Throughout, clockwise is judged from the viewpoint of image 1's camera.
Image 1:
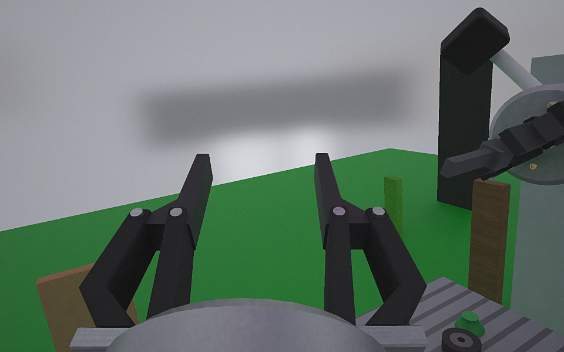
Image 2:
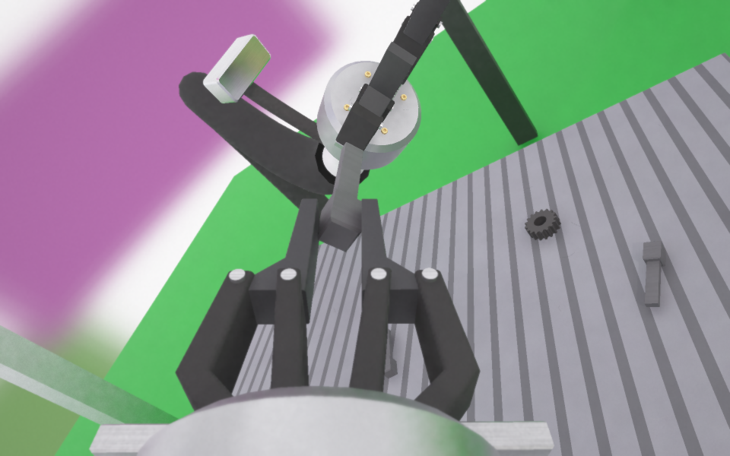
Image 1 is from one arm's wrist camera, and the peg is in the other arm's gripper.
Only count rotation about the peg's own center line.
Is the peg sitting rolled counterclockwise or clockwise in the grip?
counterclockwise
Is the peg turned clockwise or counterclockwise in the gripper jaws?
counterclockwise
